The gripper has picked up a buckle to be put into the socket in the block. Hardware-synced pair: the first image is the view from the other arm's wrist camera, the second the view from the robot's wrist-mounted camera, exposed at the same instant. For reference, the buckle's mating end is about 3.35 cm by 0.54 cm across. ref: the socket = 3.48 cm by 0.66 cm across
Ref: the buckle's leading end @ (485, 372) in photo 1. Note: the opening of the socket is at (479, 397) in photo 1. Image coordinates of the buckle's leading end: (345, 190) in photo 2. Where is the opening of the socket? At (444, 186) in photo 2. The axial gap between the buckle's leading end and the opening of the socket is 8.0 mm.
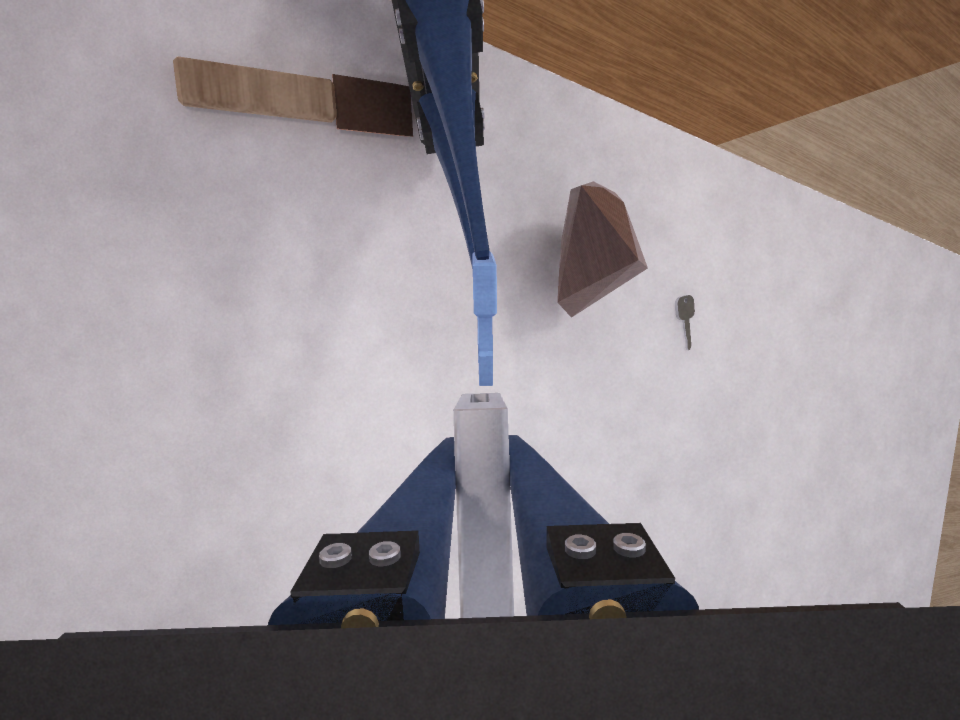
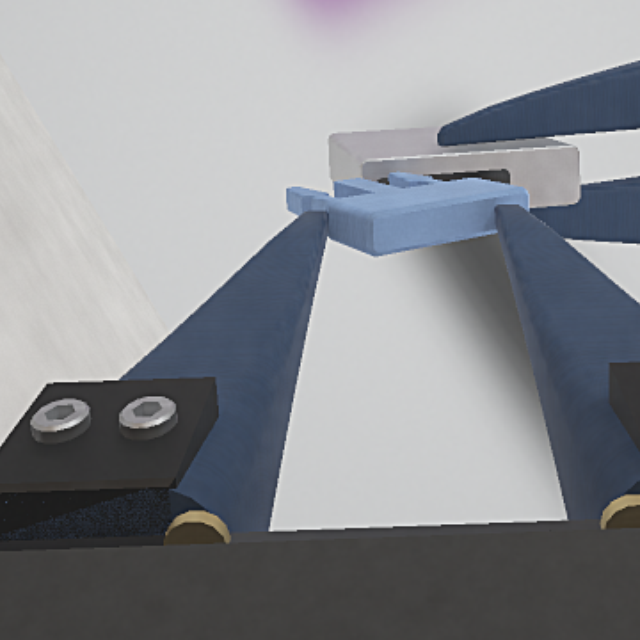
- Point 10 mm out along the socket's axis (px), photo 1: (478, 369)
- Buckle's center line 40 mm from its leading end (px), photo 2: (436, 215)
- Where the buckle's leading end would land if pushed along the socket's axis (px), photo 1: (485, 392)
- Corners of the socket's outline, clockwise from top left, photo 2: (376, 178), (509, 168), (510, 194), (377, 205)
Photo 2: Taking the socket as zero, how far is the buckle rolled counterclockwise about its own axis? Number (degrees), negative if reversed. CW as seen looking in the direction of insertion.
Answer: 1
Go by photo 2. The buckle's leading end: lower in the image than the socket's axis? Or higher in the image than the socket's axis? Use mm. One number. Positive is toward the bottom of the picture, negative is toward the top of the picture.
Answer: -1.4
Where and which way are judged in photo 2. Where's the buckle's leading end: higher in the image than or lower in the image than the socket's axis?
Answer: Higher
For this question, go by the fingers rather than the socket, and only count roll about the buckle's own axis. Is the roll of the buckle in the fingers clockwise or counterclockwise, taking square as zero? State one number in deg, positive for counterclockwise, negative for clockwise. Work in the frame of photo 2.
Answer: 1
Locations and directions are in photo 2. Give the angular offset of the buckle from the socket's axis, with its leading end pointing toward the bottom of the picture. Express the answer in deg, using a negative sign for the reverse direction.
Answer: 1
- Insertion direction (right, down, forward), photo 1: [0.03, 1.00, 0.02]
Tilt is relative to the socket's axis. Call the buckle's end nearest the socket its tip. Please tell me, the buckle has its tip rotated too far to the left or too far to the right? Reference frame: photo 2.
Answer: Too far to the left.
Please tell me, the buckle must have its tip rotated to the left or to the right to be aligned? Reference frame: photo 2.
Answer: To the right.
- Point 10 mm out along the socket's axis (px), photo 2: (455, 193)
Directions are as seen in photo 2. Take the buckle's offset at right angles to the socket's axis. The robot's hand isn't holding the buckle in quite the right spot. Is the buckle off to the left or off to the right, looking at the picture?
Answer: It's off to the left.
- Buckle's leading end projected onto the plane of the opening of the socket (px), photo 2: (340, 185)
